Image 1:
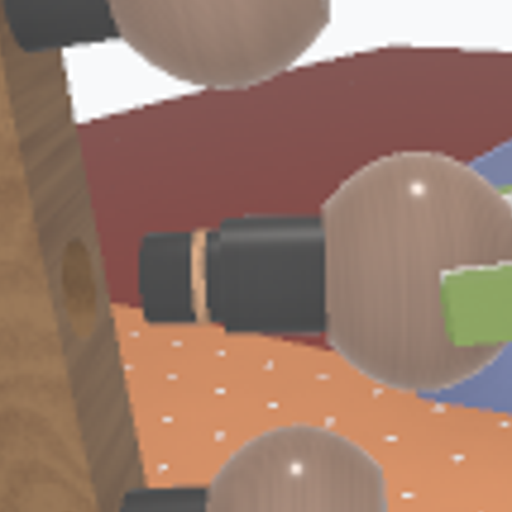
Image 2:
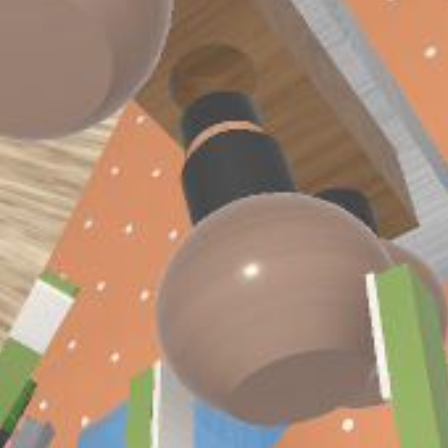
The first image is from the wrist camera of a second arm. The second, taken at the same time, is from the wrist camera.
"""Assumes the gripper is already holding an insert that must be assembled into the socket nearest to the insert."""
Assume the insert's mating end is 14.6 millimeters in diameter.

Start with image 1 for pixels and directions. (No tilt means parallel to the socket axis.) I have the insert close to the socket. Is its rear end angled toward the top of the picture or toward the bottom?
Bottom
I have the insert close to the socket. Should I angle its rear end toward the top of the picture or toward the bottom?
Top
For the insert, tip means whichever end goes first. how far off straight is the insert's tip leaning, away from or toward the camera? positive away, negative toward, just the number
-5°
